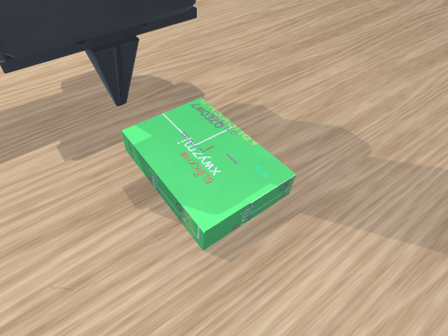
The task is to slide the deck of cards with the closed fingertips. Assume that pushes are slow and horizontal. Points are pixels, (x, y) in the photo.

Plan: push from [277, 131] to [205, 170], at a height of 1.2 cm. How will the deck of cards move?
It slides, and turns clockwise by about 20° (seen from above).
